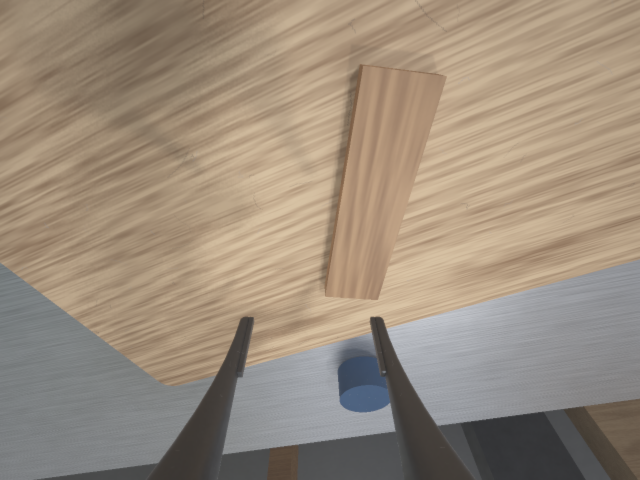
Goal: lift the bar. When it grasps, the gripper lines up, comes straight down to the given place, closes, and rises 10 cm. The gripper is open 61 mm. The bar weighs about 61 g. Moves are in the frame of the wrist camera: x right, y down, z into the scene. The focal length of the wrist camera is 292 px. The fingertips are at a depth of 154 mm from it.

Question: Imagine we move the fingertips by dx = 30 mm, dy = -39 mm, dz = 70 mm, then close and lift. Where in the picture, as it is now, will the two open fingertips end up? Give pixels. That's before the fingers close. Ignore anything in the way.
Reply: (313, 243) and (392, 243)

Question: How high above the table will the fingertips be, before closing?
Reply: 4 mm

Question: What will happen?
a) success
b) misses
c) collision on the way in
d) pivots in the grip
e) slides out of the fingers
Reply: a

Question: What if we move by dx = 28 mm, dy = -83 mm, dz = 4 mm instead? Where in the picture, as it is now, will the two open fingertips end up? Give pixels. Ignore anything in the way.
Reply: (308, 163) and (420, 164)

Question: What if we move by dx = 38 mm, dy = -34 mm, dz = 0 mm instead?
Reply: (325, 254) and (440, 254)

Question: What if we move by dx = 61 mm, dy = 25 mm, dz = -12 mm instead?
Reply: (375, 377) and (499, 376)

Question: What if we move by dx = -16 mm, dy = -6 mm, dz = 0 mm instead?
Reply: (223, 307) and (339, 307)

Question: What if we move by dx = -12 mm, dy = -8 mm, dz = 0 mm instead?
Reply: (231, 302) and (347, 302)

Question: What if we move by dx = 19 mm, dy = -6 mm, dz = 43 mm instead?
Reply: (296, 292) and (386, 292)

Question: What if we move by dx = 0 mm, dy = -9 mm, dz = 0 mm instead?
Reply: (254, 301) and (369, 301)

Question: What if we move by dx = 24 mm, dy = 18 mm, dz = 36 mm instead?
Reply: (303, 331) and (396, 331)
